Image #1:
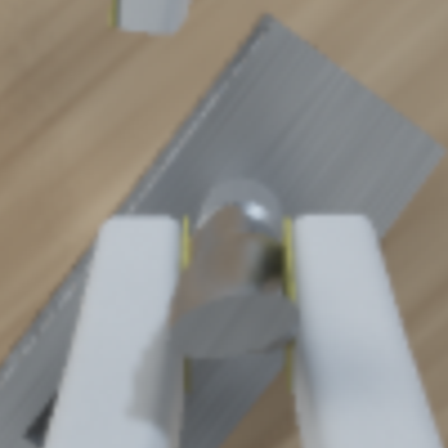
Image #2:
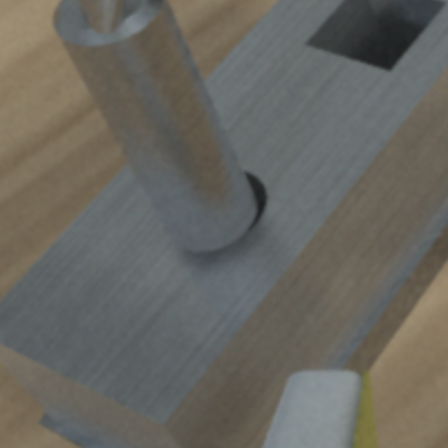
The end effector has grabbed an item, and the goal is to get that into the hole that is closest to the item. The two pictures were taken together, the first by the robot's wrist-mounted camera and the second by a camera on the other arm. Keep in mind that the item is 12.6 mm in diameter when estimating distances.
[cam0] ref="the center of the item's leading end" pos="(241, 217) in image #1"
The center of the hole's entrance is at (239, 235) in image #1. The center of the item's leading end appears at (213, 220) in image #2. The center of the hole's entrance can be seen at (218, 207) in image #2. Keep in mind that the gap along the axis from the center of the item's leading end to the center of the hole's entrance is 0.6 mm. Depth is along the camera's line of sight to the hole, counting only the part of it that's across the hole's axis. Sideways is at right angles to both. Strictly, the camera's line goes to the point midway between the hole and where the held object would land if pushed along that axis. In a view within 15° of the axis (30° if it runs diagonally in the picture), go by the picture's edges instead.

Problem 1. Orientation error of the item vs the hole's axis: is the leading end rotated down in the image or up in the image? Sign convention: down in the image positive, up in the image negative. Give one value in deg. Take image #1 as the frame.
0.3
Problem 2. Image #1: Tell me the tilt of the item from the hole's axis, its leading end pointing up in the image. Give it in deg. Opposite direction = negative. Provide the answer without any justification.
-0.3
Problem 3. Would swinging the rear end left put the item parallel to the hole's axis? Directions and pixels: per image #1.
no
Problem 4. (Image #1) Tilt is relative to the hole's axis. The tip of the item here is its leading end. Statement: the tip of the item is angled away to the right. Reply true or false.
true
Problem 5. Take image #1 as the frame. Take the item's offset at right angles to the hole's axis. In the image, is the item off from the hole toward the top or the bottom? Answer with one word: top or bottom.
top
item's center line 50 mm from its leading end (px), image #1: (237, 265)
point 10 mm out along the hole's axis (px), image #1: (240, 243)
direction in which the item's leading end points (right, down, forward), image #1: [0.02, -0.02, 1.00]
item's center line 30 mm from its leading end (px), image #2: (133, 58)
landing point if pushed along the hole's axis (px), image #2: (215, 223)
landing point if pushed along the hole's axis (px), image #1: (241, 216)
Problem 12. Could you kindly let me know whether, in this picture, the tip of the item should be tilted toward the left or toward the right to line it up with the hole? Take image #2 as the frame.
The tip should be tilted toward the right.
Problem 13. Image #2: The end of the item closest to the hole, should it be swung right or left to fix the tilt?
It should be swung right.
